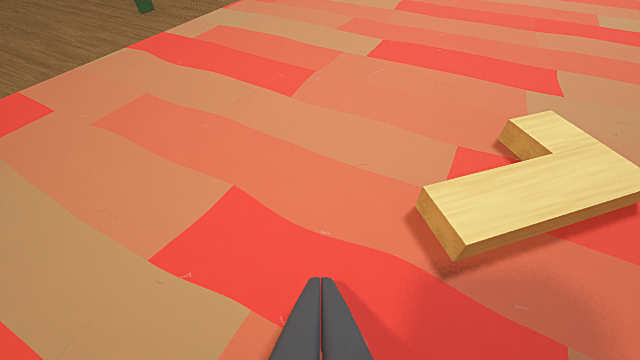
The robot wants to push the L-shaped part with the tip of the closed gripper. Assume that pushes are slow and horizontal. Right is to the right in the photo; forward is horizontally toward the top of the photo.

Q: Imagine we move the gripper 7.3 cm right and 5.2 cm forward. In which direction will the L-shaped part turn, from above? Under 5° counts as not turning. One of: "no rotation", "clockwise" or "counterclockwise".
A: clockwise

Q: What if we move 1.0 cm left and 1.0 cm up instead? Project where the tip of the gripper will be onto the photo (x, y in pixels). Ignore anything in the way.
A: (289, 270)

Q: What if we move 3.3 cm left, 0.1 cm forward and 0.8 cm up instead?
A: (221, 270)

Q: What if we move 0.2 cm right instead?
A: (327, 282)
